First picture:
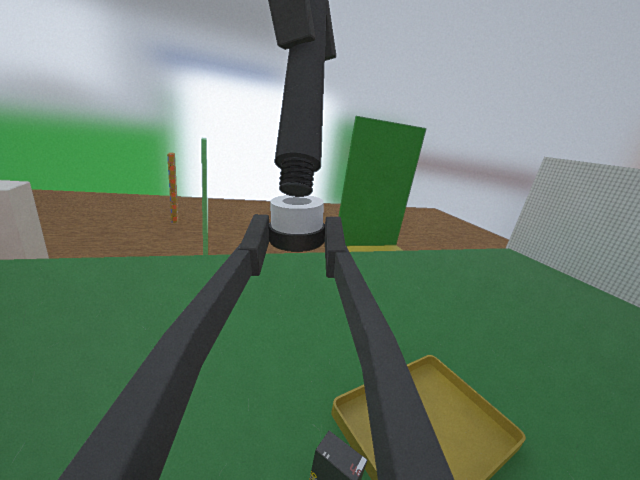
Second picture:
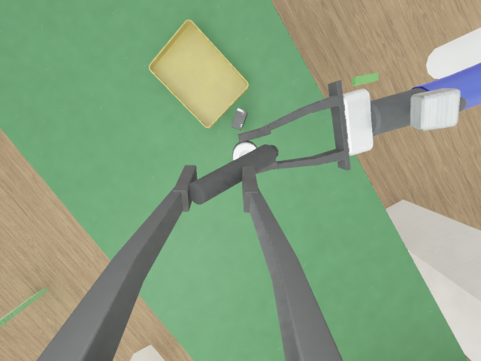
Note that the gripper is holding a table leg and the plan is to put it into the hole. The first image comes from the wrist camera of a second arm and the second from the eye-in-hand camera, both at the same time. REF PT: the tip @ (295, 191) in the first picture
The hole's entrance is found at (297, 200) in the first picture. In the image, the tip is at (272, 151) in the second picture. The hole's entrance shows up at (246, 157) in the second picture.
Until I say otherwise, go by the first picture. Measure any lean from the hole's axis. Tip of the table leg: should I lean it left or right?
Right.
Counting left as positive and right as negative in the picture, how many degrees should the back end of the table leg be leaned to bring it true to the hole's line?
4°
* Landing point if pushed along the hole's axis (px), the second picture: (270, 150)
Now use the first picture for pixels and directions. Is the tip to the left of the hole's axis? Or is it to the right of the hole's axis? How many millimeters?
0.8 mm left
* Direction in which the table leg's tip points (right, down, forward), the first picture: [-0.06, 0.98, -0.19]
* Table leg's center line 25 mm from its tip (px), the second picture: (261, 157)
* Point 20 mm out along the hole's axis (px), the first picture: (297, 164)
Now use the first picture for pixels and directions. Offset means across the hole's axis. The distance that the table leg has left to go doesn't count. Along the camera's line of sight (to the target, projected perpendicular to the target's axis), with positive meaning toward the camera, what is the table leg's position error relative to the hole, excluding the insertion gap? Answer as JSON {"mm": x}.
{"mm": 28.1}
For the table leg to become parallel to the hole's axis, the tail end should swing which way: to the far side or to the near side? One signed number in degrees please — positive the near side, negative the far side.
+34
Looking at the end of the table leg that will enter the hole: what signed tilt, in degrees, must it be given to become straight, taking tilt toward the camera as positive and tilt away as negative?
-34°
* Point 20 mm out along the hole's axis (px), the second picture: (247, 160)
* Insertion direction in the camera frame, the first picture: [-0.04, 0.92, 0.40]
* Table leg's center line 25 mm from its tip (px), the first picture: (299, 140)
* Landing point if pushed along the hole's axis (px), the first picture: (295, 217)
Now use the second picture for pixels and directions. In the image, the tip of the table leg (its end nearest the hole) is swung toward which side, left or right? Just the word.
right
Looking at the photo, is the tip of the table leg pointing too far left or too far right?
It's pointing too far right.
